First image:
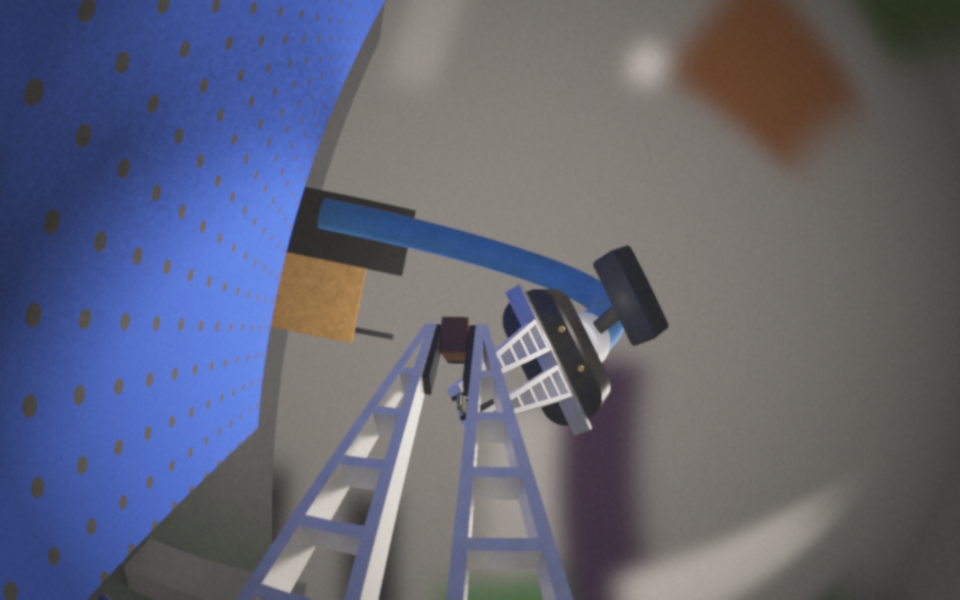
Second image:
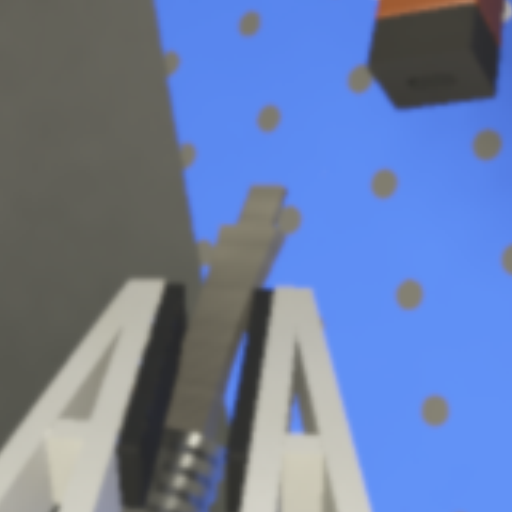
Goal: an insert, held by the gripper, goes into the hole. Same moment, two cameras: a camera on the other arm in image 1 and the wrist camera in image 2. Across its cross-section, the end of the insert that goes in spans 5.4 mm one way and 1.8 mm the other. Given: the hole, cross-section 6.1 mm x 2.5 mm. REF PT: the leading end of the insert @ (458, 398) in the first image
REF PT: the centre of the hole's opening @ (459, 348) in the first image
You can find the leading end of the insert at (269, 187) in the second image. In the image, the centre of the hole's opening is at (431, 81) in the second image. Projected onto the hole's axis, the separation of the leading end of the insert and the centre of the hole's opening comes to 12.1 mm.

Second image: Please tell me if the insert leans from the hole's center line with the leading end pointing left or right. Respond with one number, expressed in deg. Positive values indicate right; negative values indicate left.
7.5
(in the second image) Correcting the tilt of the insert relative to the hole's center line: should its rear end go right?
Yes
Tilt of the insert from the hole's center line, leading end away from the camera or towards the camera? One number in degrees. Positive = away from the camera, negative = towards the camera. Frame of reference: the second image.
-2.0
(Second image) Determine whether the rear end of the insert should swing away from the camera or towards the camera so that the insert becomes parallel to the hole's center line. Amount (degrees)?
Towards, 2.0°
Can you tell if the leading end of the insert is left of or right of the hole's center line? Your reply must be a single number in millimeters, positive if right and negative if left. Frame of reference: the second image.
-17.0
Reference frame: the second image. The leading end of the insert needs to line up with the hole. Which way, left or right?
Right
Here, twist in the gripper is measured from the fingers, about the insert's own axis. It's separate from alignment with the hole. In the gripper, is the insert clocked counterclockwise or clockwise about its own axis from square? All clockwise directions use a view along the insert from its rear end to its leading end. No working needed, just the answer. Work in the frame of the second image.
Counterclockwise
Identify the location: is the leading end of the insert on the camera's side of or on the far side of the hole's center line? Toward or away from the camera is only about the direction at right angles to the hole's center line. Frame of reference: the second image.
Far side
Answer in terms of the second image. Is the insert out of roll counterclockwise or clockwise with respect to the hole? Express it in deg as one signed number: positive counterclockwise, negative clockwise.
-1.1
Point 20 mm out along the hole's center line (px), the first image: (463, 356)
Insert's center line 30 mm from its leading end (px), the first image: (465, 409)
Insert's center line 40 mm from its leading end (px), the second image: (157, 492)
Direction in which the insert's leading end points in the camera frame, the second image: [0.29, -0.86, 0.41]
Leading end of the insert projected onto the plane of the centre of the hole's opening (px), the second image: (286, 107)
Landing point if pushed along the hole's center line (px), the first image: (455, 396)
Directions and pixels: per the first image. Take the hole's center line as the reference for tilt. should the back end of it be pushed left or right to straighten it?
left
